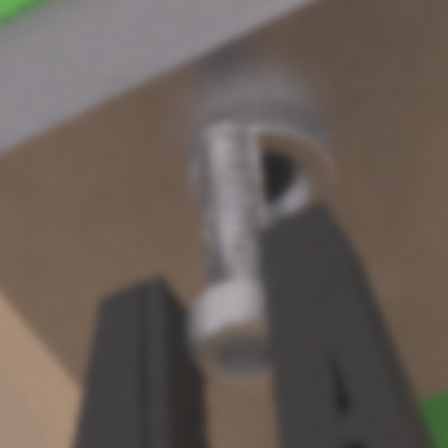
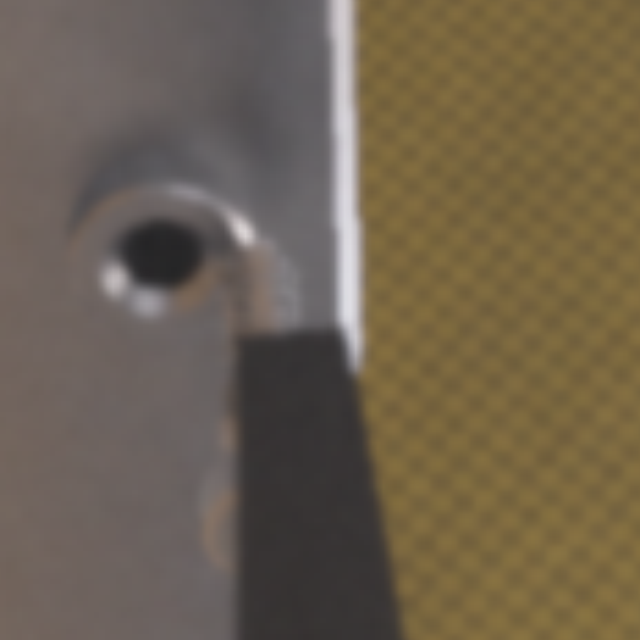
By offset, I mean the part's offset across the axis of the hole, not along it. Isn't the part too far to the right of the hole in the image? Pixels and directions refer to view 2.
Yes

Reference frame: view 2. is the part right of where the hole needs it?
yes
